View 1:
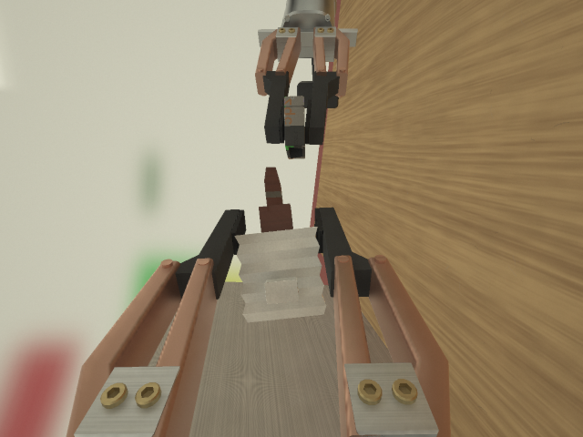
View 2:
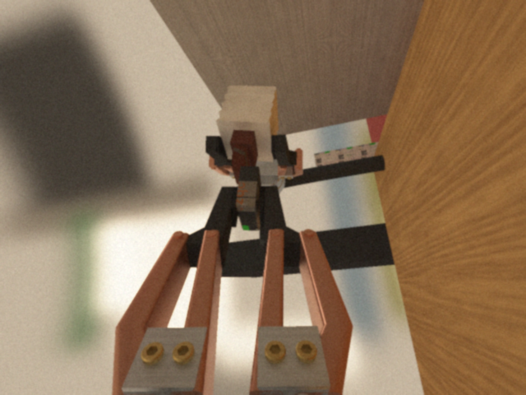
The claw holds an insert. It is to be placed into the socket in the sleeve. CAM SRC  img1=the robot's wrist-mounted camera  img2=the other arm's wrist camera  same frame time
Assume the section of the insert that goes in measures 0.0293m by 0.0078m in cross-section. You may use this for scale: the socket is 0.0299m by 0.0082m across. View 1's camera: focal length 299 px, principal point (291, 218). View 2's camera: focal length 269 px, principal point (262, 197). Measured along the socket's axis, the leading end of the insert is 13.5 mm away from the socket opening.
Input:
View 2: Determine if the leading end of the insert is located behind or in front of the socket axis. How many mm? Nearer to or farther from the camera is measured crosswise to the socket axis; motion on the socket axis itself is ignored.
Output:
18.3 mm behind
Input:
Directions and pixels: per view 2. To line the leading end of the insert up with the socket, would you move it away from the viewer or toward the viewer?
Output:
Toward
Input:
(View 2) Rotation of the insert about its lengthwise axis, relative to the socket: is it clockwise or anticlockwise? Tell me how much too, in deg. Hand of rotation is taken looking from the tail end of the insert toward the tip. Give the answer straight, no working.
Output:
2° clockwise
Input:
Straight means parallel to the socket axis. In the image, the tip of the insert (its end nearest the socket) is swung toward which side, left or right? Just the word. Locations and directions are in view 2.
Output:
left
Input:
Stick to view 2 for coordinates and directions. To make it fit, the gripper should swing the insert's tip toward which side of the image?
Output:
Right
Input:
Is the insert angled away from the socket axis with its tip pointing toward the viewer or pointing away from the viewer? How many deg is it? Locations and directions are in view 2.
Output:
1° away
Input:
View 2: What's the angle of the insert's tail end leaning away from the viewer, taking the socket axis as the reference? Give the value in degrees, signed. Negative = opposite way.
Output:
-1
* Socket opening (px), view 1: (295, 153)
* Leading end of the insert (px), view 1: (272, 170)
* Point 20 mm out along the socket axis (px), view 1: (296, 184)
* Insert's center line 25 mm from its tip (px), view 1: (276, 212)
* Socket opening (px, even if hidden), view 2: (252, 180)
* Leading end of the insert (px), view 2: (237, 177)
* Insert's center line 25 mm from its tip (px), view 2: (244, 152)
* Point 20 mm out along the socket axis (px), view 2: (254, 157)
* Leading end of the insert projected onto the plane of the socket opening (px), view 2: (235, 193)
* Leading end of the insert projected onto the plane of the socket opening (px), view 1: (271, 146)
